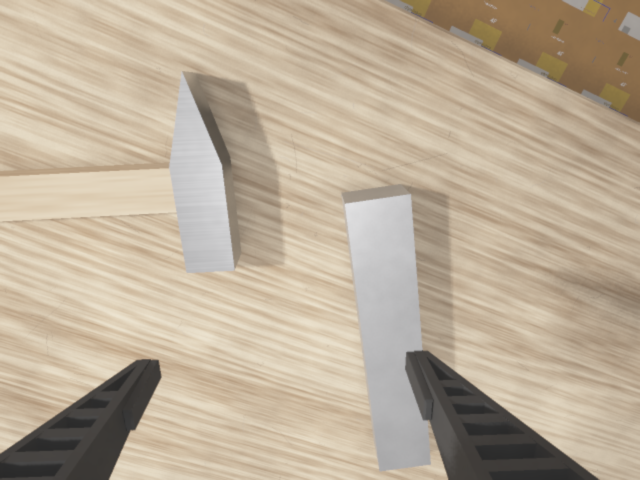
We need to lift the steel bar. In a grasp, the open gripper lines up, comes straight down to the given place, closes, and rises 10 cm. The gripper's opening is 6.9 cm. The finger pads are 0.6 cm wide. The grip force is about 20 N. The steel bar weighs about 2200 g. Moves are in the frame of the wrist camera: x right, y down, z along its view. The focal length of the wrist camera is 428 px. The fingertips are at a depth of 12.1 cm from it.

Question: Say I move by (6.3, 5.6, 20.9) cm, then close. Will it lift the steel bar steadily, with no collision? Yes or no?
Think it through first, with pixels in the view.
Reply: Open fingertips: (343, 360) and (432, 357)
Their height above the table: 1.4 cm
Way in: clear.
The fingers overlap it by 1.6 cm from their tips.
Width at the pads: 4.2 cm
Once gripped, the pads press on it about 5° from head-on.
Weight: about 2200 g
Center of mass: (389, 338), 1.9 cm horizontally from the middle of where it's gripped
That's more twist than the pads can resist.
Answer: No

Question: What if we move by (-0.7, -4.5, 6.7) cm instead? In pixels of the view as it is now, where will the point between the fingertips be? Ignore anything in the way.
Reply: (280, 217)

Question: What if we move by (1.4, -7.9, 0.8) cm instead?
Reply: (331, 94)
